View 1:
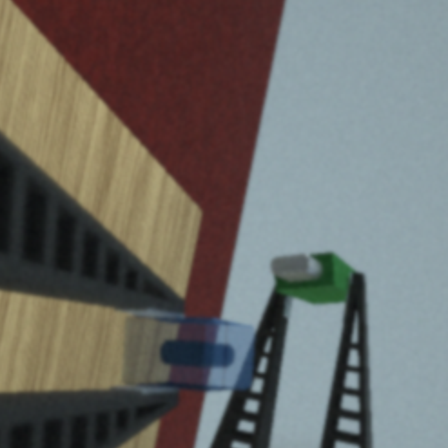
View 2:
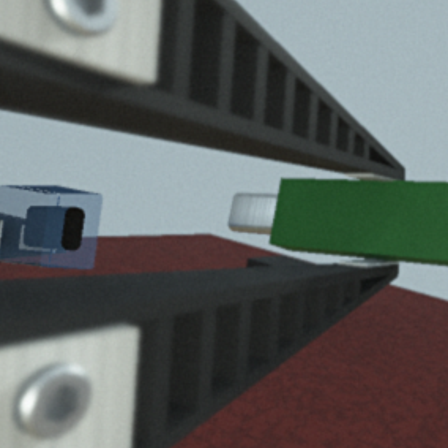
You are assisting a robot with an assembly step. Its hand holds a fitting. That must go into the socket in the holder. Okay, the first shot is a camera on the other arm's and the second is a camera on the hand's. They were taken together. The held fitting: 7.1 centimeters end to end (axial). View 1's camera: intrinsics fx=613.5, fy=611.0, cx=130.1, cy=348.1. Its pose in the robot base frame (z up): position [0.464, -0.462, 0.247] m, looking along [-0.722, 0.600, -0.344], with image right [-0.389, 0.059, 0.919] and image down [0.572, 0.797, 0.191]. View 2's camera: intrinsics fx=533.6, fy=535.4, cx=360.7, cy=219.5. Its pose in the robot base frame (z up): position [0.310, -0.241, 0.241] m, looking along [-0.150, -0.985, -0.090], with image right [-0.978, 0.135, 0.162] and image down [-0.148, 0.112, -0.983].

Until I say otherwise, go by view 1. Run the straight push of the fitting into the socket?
Not yet. Twist the fitting 6° counterclockwise, as seen from its rear end. Move the fitting 2.6 cm down in the image and 0.2 cm farther from the camera. Then push it straight in.
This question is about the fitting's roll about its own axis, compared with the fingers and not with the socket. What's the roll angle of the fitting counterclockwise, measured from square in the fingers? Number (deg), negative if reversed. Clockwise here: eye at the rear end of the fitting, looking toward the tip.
-12
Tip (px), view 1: (289, 264)
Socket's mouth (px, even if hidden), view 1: (211, 354)
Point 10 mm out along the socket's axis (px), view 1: (227, 355)
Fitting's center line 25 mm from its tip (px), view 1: (310, 275)
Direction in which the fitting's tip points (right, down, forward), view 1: [-0.47, -0.01, -0.88]
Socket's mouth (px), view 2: (73, 228)
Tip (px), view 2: (236, 212)
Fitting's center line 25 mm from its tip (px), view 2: (318, 217)
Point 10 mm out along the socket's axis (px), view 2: (100, 230)
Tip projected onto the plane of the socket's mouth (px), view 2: (157, 209)
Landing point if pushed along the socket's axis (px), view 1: (255, 244)
